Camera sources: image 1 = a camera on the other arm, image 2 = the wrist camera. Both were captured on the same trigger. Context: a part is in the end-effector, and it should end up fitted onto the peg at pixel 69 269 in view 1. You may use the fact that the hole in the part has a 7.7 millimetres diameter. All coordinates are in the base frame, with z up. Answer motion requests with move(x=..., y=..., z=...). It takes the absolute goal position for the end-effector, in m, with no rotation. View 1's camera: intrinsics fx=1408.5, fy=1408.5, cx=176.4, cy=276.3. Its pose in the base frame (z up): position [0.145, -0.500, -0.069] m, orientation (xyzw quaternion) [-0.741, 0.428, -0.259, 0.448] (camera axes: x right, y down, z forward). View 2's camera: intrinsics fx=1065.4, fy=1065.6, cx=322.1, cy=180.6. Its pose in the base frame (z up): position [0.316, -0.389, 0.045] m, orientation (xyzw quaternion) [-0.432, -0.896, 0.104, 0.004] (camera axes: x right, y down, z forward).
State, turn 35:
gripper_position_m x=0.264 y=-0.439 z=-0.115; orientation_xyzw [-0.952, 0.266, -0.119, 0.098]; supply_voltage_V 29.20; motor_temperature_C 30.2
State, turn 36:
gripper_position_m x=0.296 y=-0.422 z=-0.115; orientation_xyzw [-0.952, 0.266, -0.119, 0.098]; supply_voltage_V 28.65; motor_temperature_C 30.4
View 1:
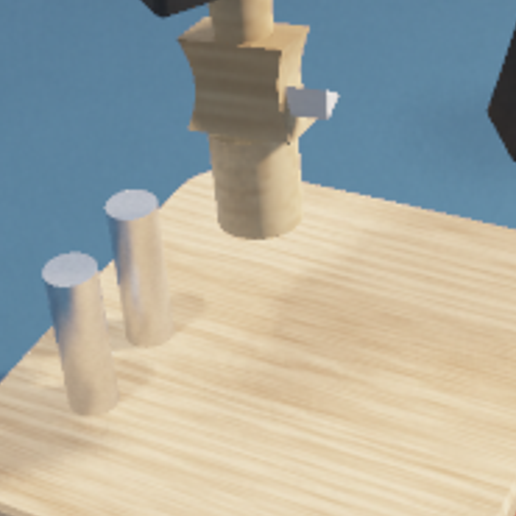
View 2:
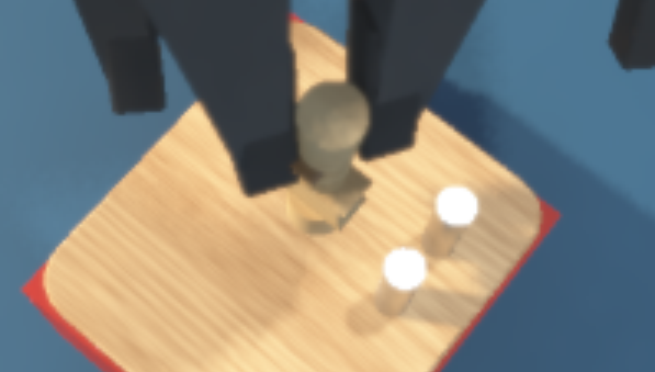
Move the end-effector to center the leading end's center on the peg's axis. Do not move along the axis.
move(x=0.279, y=-0.402, z=-0.119)

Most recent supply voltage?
28.65 V
